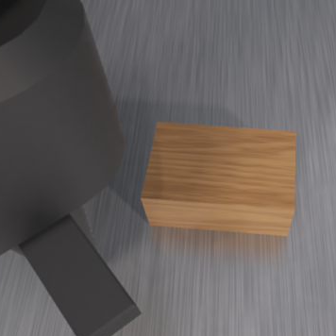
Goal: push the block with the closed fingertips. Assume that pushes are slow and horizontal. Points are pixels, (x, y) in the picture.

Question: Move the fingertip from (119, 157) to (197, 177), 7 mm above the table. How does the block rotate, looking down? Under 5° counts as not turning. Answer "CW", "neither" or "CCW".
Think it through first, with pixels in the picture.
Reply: In the picture, it goes mostly right.
The center of mass is at (222, 178). Projected to the push's height, it's at (222, 184).
The push's line passes through the center of mass.
Pushing right, through the center of mass, slides it with almost no turn.
Answer: neither
